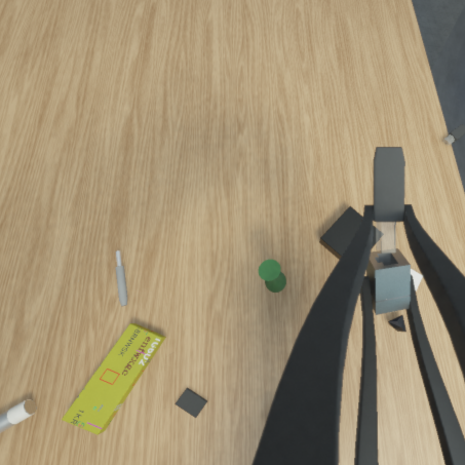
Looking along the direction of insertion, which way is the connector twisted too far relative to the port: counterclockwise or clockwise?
clockwise
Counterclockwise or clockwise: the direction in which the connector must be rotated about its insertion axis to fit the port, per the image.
counterclockwise
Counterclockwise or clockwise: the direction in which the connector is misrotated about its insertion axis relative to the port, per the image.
clockwise
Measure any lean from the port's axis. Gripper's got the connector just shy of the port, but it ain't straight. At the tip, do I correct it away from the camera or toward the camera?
Away
